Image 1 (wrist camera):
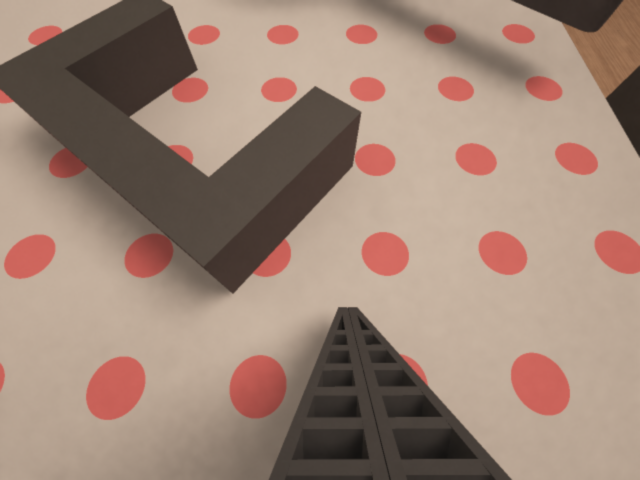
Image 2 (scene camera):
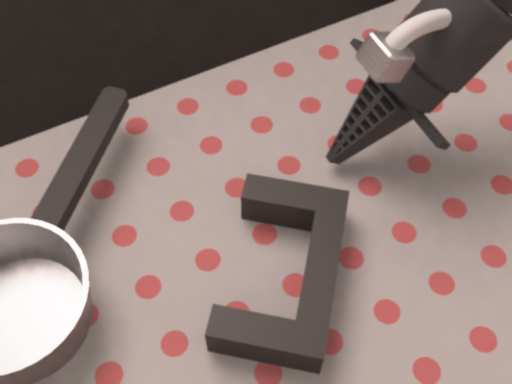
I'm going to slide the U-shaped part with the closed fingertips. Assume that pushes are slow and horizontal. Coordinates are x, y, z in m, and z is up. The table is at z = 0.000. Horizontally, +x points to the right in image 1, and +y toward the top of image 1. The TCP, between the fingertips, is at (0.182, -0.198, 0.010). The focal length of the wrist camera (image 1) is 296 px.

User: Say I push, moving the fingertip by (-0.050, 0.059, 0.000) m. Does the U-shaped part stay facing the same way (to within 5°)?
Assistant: Yes.
